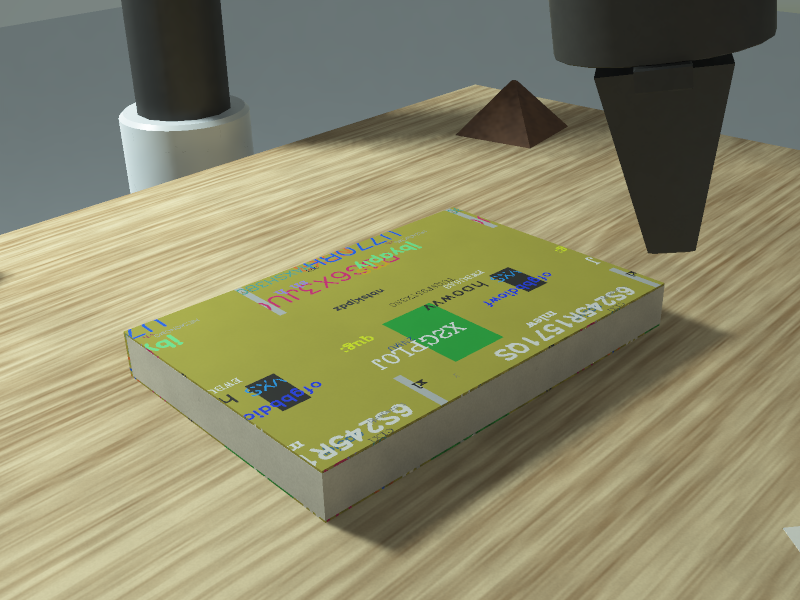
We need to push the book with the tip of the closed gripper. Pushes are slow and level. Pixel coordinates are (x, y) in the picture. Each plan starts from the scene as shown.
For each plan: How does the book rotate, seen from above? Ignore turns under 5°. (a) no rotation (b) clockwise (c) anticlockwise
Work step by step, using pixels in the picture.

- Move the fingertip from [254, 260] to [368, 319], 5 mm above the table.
Center of mass: [404, 328]
Looking along the push, its line passes 1 mm left of the center of mass.
That leaves almost no lever to turn it.
Answer: a

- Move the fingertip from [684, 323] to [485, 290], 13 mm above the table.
Center of mass: [404, 328]
Looking along the push, its line passes 40 mm right of the center of mass.
Pushing on the right turns it counterclockwise.
Answer: c

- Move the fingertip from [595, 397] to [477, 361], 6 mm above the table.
Center of mass: [404, 328]
Looking along the push, its line passes 2 mm left of the center of mass.
That leaves almost no lever to turn it.
Answer: a

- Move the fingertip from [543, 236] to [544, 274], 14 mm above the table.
Center of mass: [404, 328]
Looking along the push, its line passes 58 mm left of the center of mass.
Pushing on the left turns it clockwise.
Answer: b

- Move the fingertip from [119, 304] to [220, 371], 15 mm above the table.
Center of mass: [404, 328]
Looking along the push, its line passes 78 mm right of the center of mass.
Pushing on the right turns it counterclockwise.
Answer: c
